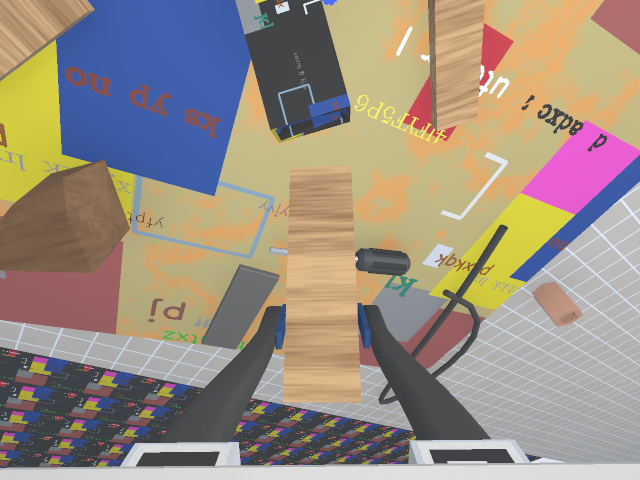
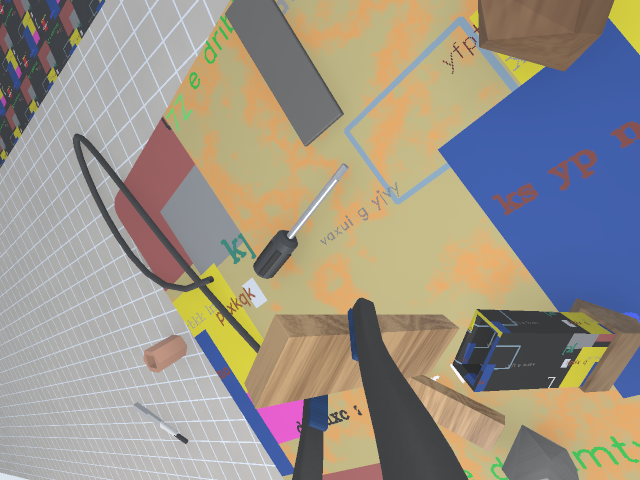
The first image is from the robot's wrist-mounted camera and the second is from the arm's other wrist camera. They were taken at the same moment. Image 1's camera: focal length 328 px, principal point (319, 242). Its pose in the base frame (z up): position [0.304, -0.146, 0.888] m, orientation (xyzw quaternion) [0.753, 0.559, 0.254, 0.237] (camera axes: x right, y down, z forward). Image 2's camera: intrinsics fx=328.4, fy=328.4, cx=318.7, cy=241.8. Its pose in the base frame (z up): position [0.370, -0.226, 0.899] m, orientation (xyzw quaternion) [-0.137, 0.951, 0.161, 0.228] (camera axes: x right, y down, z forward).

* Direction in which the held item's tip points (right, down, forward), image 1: [0.00, -0.94, 0.34]
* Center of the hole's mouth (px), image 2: (475, 350)
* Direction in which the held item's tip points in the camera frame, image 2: [0.76, 0.14, 0.63]
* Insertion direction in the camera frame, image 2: [0.96, 0.08, 0.28]
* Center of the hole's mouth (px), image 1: (312, 125)
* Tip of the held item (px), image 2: (436, 344)
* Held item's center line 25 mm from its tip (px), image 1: (321, 231)

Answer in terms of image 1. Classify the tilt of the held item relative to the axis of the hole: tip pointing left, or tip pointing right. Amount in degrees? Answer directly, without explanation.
13° right

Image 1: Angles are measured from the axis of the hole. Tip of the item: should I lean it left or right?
Left.

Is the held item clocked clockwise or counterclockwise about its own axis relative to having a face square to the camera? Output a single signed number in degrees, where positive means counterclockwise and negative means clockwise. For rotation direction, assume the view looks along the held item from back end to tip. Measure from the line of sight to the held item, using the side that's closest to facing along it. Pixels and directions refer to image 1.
5
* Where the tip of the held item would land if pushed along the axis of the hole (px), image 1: (309, 128)

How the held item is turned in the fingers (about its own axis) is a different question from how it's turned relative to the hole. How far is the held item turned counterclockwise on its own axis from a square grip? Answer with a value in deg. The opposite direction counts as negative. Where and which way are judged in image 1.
5
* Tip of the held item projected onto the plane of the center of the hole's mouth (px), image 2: (472, 343)
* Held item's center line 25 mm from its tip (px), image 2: (399, 347)
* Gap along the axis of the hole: 17.8 mm

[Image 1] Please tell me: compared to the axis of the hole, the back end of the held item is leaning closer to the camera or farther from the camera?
Closer

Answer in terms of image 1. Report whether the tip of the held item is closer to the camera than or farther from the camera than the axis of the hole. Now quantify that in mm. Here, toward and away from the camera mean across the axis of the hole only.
2.3 mm farther

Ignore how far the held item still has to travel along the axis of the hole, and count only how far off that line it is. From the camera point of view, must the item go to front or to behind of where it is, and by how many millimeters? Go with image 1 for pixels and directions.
To front, 2.3 mm
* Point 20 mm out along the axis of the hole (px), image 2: (434, 350)
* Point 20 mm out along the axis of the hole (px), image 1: (325, 175)
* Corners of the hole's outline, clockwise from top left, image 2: (478, 319), (493, 334), (471, 380), (458, 364)
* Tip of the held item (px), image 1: (321, 172)

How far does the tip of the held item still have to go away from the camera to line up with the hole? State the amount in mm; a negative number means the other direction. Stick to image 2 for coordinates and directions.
-0.9

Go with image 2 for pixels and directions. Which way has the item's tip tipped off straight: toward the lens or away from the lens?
Away from the lens, by 23°.

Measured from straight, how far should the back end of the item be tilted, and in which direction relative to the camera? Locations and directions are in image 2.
23°, away from the camera

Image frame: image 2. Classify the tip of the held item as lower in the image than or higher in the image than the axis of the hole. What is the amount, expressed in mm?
2.5 mm higher
